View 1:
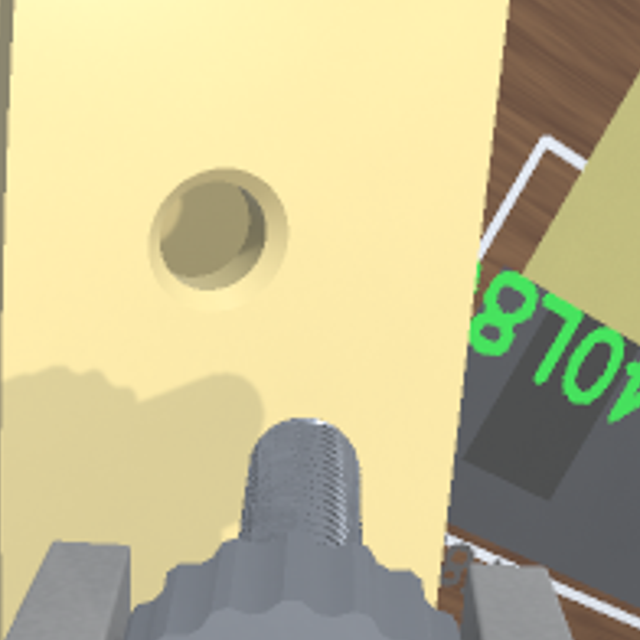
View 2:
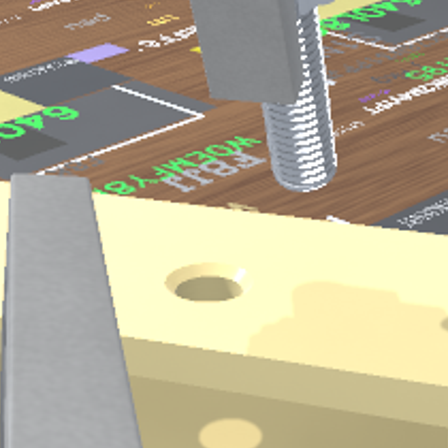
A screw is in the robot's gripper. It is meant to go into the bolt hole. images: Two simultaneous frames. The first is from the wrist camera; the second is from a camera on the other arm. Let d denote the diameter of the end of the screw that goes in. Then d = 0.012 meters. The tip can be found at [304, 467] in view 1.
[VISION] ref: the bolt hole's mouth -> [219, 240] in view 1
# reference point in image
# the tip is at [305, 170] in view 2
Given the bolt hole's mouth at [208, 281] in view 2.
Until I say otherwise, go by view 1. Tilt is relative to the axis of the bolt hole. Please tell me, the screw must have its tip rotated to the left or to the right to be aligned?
To the left.
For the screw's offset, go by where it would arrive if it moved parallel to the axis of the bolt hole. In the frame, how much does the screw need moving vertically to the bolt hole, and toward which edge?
18.5 mm, toward the top edge
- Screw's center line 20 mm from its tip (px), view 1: [299, 547]
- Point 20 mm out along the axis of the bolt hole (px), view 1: [282, 288]
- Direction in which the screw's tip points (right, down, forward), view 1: [-0.06, -0.40, 0.91]
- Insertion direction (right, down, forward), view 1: [-0.45, -0.40, 0.80]
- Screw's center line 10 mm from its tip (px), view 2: [299, 131]
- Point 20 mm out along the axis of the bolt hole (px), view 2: [206, 185]
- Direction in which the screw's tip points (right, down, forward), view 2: [0.18, 0.72, 0.67]
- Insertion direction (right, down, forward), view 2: [0.04, 0.94, 0.35]
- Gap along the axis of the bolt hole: 24.4 mm
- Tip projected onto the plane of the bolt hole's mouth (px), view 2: [304, 289]
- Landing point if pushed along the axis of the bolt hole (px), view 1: [226, 390]
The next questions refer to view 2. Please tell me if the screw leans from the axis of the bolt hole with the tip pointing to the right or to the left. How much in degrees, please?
6.5° right
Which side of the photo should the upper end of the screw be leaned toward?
The right.
